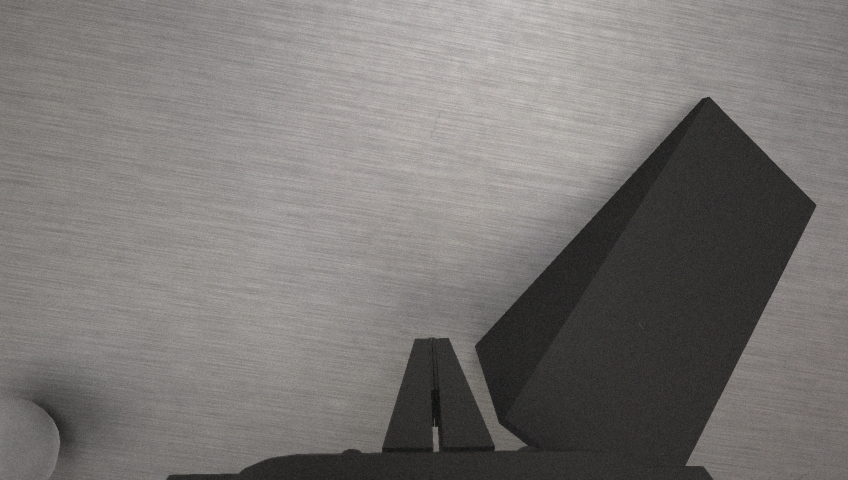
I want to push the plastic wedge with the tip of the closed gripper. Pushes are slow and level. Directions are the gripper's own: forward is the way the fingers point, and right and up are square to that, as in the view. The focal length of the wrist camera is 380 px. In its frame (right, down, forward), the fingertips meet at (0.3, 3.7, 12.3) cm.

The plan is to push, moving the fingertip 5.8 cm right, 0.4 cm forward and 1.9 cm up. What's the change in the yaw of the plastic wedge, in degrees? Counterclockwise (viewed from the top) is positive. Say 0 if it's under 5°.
0

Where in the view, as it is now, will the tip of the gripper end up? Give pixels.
(613, 296)
